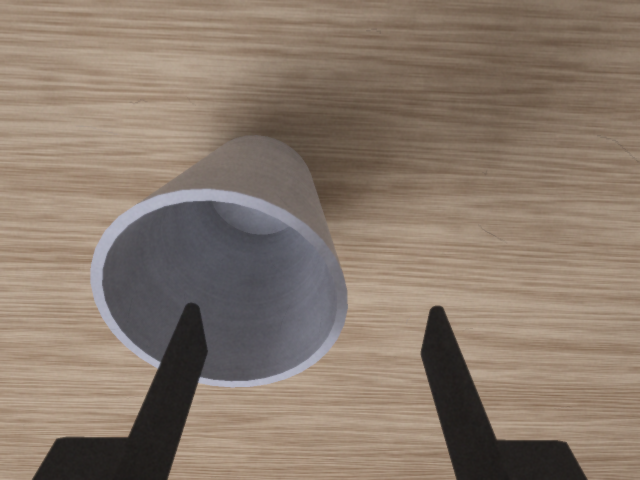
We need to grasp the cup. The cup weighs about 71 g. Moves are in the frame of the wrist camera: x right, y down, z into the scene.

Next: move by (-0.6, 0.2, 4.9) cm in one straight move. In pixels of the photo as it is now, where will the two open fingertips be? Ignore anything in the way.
(223, 307) and (380, 309)

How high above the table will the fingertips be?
5.9 cm

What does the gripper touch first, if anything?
The cup
